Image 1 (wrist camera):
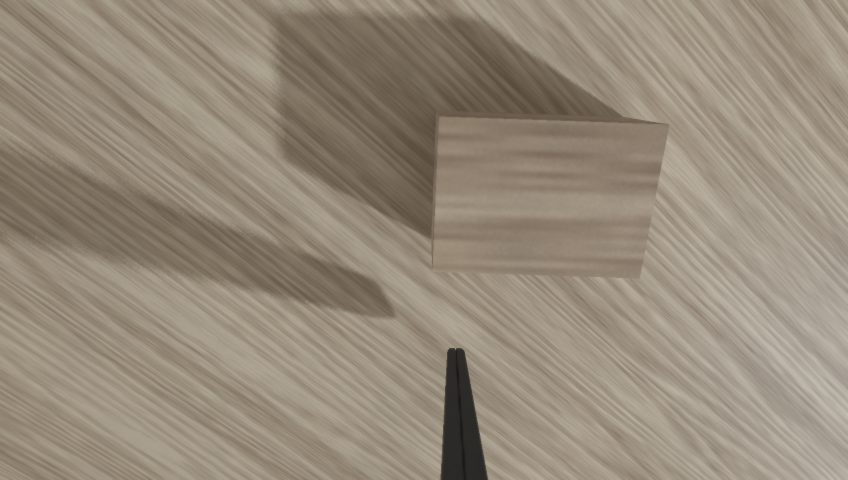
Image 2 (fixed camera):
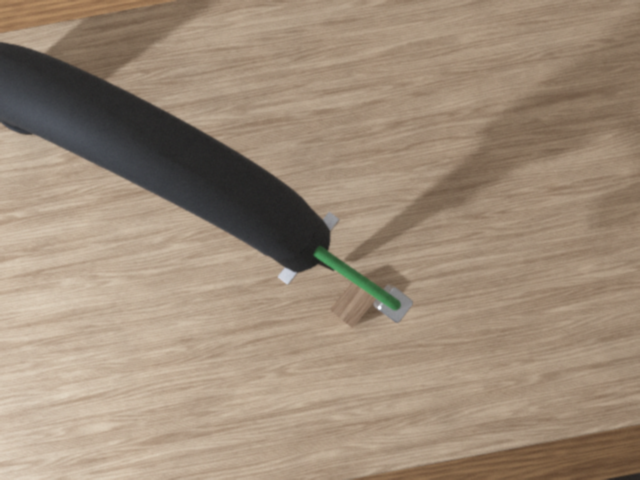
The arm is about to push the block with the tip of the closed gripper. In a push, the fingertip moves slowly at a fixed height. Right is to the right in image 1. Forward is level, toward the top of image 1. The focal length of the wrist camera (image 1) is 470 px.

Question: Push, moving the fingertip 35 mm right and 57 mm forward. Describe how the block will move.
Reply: It slides, and turns counterclockwise by about 40° (seen from above).

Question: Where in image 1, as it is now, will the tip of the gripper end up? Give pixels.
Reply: (592, 170)

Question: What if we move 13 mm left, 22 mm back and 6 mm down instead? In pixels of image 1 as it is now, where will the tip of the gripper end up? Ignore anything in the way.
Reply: (414, 405)

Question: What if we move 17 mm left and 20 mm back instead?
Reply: (401, 412)

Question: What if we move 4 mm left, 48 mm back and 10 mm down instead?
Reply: (438, 459)
